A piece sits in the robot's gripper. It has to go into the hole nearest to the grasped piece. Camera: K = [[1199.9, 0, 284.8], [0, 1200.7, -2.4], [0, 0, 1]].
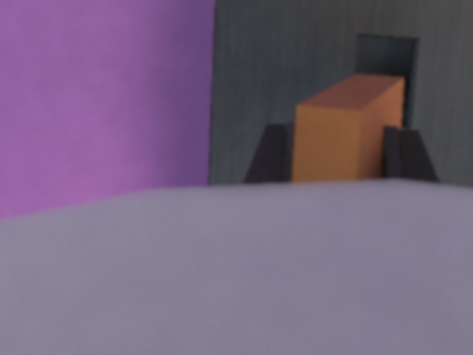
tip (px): (376, 120)
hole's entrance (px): (383, 84)
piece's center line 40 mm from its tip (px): (326, 167)
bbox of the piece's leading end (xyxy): [350, 73, 403, 168]
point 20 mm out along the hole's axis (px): (388, 146)
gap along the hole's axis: 13.0 mm
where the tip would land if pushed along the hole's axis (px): (374, 82)
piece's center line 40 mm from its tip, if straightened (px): (388, 289)

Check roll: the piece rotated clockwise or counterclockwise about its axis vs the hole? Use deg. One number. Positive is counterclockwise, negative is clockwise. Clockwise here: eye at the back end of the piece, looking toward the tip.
2

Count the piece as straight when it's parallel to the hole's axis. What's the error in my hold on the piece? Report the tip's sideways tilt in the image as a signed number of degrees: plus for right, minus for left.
7°

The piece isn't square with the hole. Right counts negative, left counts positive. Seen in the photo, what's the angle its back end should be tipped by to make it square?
-7°

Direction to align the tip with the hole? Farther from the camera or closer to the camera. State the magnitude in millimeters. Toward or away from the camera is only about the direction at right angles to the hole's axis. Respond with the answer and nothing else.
farther, 0.4 mm

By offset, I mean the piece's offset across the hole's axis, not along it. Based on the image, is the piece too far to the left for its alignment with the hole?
Yes

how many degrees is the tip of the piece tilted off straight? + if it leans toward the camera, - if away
-18°

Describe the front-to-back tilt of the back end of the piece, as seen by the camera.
Leaning toward the camera
